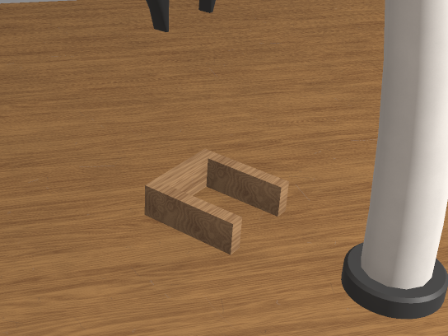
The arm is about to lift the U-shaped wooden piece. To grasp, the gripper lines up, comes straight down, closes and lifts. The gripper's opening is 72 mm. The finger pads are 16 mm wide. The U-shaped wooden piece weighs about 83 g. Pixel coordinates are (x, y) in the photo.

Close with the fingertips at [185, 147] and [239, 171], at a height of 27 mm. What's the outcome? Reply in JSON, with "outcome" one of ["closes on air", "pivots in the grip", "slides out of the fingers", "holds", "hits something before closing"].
{"outcome": "hits something before closing"}
